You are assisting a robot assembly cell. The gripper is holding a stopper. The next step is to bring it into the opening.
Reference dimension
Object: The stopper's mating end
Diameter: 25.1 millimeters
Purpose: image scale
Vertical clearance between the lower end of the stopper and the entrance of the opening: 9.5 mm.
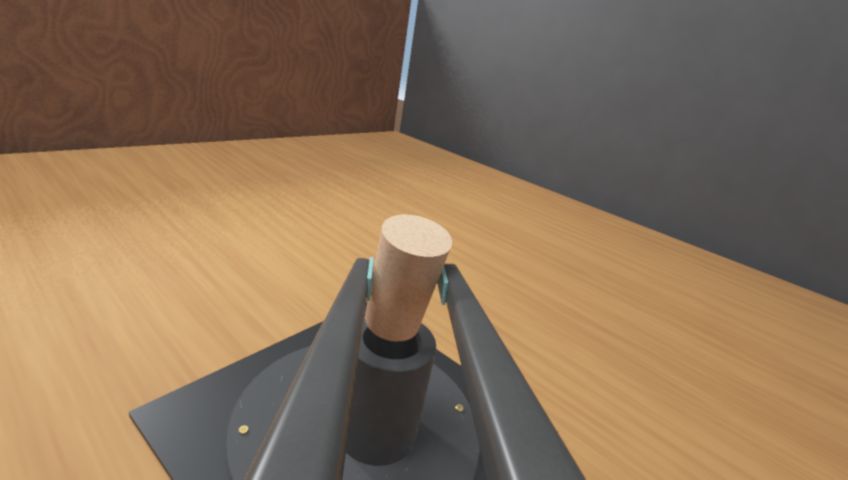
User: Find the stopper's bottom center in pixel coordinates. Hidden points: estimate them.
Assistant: (392, 320)
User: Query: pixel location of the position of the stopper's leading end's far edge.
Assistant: (395, 302)
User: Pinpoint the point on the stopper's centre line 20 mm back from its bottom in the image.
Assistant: (402, 284)
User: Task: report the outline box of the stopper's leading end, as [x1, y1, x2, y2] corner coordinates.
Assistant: [365, 301, 419, 341]
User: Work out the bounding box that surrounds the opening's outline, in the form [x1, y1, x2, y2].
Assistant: [362, 320, 422, 359]
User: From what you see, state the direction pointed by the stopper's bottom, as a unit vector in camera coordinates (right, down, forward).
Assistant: [-0.24, 0.81, 0.53]
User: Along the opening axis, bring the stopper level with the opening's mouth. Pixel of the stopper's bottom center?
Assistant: (389, 338)
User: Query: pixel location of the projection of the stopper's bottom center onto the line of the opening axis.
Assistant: (395, 320)
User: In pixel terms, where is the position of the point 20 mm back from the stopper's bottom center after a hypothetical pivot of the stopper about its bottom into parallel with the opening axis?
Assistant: (399, 280)
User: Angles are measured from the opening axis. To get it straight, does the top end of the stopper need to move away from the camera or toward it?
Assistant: Away
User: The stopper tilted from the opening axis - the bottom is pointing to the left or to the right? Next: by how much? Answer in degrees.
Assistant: 5° left
